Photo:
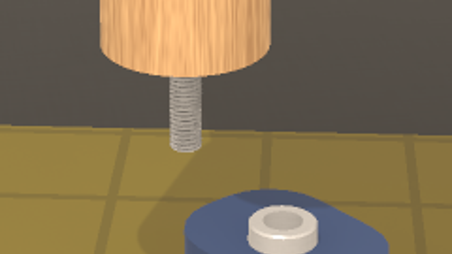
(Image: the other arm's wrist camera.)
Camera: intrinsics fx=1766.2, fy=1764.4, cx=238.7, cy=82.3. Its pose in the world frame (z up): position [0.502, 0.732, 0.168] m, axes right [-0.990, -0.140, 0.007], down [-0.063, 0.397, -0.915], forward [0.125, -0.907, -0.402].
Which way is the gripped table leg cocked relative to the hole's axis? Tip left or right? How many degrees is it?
0°

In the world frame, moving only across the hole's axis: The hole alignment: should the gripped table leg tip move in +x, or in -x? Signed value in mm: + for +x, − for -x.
-21

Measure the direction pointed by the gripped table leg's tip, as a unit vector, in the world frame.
[0.00, -0.01, -1.00]

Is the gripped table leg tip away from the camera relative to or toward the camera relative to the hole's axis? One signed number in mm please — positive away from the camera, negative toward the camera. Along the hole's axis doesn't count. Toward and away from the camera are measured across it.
28

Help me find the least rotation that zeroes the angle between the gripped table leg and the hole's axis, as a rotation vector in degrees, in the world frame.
[1, 0, 0]

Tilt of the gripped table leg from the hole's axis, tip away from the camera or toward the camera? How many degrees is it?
away, 1°

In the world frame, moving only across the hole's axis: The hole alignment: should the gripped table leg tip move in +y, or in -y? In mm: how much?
+y, 25 mm

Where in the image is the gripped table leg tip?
(185, 145)

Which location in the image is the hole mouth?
(283, 220)

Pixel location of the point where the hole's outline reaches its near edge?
(283, 230)

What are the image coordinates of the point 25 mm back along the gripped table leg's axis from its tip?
(185, 19)

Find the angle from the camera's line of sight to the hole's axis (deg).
62°

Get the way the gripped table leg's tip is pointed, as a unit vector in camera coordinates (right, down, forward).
[-0.01, 0.91, 0.41]

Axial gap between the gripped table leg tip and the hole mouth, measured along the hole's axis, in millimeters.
1 mm

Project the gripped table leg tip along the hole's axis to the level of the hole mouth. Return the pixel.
(185, 148)

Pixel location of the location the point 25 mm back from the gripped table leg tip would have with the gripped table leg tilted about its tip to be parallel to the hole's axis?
(185, 18)

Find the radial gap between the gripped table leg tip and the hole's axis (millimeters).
33 mm
